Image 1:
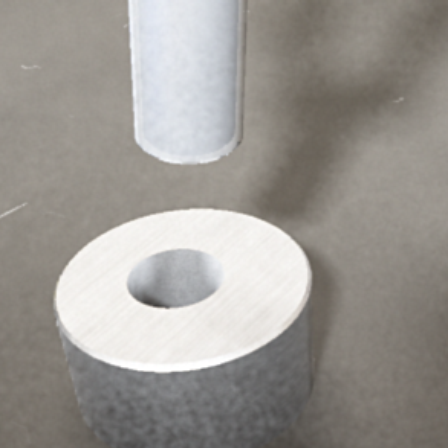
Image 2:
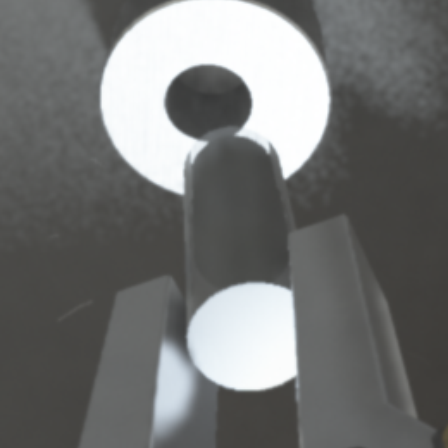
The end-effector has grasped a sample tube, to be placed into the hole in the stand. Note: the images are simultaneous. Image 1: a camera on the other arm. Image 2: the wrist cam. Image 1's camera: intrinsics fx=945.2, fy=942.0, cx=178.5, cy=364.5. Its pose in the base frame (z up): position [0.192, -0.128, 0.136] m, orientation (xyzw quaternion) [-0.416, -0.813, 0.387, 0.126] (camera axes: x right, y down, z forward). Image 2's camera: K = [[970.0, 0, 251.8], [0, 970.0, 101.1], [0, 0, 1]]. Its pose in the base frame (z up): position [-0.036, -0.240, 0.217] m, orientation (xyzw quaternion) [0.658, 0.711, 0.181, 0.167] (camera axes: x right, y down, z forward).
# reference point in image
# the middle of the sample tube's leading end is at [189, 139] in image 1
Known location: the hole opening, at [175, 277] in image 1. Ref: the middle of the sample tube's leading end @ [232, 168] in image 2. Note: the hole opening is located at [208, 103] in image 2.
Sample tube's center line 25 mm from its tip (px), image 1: [188, 8]
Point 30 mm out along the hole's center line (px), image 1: [156, 154]
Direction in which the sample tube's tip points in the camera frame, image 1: [0.01, 0.75, 0.66]
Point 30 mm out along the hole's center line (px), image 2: [202, 171]
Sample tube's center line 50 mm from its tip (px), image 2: [250, 317]
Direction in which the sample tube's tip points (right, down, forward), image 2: [-0.08, -0.41, 0.91]
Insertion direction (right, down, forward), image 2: [0.00, -0.48, 0.88]
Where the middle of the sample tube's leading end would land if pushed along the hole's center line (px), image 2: [234, 93]
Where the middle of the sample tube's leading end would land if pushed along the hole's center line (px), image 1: [206, 278]

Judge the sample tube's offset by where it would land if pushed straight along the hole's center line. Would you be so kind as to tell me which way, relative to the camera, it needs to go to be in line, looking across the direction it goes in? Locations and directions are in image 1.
Away from the camera

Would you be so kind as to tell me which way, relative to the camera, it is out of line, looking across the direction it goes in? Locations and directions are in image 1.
Toward the camera

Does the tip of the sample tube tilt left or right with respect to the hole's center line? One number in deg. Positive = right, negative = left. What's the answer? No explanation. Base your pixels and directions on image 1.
-6

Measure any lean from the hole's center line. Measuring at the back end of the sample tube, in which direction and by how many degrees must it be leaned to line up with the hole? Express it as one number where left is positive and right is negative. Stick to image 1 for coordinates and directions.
+6°

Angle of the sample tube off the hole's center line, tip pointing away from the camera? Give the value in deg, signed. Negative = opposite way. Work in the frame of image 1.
0

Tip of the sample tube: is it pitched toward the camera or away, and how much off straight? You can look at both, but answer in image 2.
Away, 4°

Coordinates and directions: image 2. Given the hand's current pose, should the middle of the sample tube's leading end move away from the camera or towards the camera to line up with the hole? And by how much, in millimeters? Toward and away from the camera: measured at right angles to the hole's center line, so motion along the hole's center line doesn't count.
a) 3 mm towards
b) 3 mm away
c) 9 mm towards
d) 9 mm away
b
